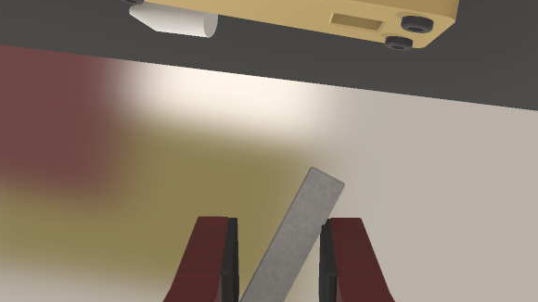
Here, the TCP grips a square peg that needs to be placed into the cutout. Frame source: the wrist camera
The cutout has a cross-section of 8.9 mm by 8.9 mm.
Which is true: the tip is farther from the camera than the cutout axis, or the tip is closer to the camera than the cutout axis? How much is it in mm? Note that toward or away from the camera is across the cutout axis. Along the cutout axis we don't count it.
Farther, 20.1 mm
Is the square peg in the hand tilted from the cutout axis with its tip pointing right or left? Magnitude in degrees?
Right, 17.1°
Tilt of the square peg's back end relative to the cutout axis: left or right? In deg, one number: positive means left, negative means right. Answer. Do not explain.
+17.1
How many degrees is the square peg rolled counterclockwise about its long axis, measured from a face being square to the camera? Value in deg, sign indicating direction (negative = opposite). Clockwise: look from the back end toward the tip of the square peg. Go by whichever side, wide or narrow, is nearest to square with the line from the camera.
-4.2
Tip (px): [328, 174]
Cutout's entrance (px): [355, 23]
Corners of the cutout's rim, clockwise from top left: [333, 13], [383, 22], [376, 32], [330, 24]
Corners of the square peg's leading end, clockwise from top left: [313, 166], [314, 167], [344, 182], [341, 181]
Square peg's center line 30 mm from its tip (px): [262, 298]
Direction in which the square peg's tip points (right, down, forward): [0.47, -0.88, -0.02]
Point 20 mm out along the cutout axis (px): [335, 130]
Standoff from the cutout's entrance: 28.3 mm
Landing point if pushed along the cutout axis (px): [352, 45]
